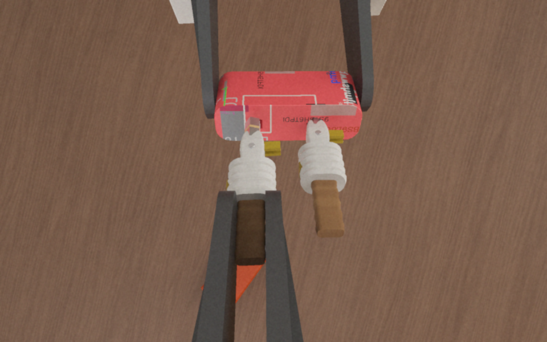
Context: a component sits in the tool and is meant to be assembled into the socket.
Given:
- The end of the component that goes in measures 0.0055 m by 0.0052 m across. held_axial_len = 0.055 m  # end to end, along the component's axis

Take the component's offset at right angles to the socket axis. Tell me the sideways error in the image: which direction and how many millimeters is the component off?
Left, 0.7 mm
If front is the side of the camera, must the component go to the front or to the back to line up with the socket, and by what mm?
To the back, 4.6 mm.
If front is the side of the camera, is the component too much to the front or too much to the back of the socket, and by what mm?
Too much to the front, 4.6 mm.
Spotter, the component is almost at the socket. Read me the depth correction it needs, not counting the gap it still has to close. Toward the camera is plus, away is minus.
-4.6 mm
